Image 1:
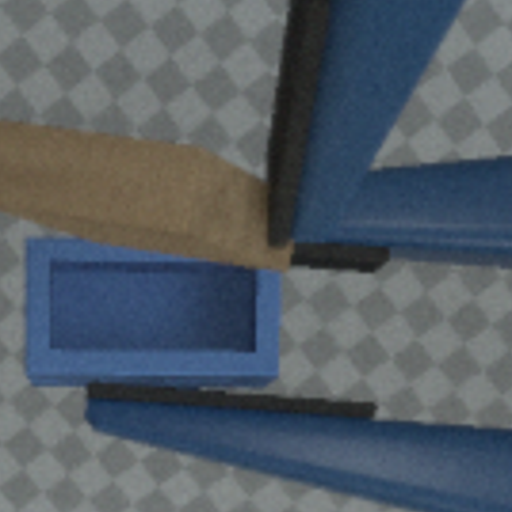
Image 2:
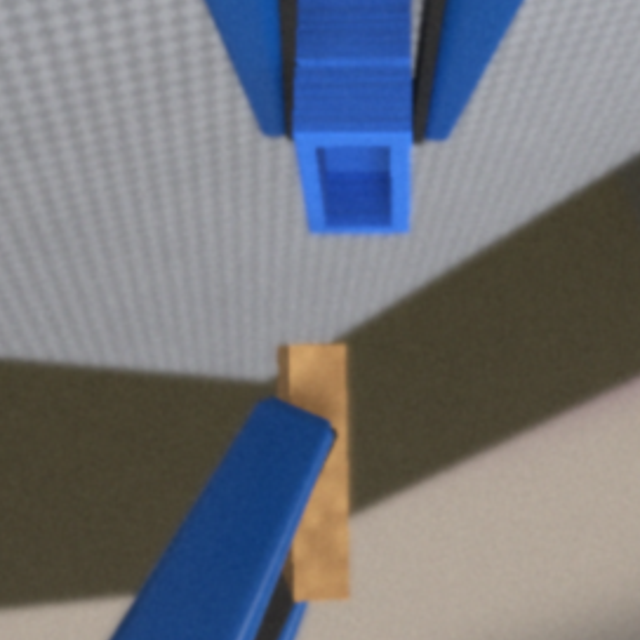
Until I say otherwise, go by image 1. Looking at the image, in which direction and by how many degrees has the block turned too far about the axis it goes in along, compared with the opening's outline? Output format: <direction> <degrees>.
clockwise 10.2

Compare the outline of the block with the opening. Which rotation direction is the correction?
Counterclockwise

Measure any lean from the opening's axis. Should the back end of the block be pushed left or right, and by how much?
Right, 20.7°

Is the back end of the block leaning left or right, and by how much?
Left, 20.7°

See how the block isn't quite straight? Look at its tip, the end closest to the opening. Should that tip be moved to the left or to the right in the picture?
Left

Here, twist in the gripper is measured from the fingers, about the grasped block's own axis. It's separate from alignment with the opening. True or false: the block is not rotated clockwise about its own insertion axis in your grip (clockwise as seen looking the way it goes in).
False

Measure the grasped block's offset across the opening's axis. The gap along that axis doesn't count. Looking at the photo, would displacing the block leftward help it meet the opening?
Yes

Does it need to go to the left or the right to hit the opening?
left

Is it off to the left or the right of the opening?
right

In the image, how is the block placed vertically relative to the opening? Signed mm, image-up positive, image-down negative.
+5.6 mm

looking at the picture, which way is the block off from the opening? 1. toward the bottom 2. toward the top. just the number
2
